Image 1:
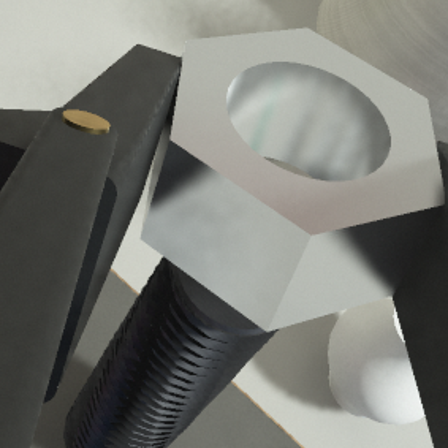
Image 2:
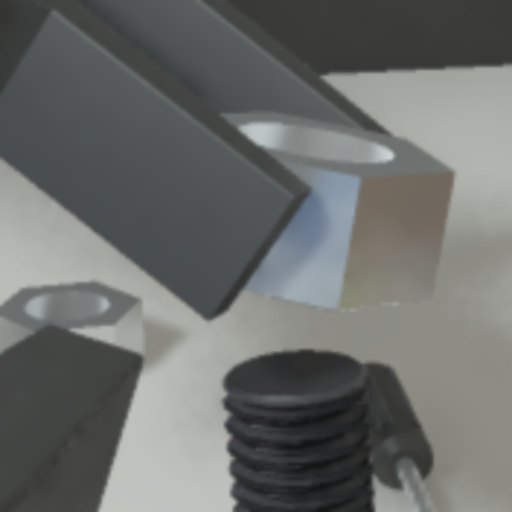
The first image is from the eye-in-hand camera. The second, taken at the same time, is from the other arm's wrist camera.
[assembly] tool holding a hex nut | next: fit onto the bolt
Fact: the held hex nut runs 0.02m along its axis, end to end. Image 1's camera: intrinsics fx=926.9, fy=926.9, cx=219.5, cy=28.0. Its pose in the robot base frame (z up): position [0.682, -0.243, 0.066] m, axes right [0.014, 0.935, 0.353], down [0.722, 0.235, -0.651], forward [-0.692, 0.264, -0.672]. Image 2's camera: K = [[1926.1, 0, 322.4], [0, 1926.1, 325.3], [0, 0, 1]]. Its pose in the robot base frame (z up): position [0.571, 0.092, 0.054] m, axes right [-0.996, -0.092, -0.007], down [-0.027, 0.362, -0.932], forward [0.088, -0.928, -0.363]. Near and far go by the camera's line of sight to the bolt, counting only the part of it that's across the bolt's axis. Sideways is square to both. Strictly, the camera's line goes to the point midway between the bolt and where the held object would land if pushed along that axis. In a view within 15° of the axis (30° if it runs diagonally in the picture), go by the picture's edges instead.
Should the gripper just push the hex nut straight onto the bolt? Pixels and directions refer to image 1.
Not yet. Swing the hex nut's tail end 10° right and 9° to the near side, pivoting on its leading end. Shift the hex nut 1.1 mm right and 0.6 mm to the near side. Then slide it straight on.
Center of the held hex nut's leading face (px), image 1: (269, 212)
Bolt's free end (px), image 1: (238, 266)
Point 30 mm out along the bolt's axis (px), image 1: (305, 176)
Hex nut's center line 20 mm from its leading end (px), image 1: (308, 119)
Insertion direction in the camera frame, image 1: [-0.31, 0.62, 0.72]
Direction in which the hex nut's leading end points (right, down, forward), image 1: [-0.25, 0.78, 0.58]
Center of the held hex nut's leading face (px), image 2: (294, 269)
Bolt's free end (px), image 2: (294, 372)
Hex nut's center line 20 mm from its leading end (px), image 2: (314, 145)
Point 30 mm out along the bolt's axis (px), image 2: (280, 189)
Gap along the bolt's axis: 16.9 mm
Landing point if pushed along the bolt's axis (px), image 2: (301, 370)
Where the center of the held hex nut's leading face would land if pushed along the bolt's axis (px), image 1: (234, 259)
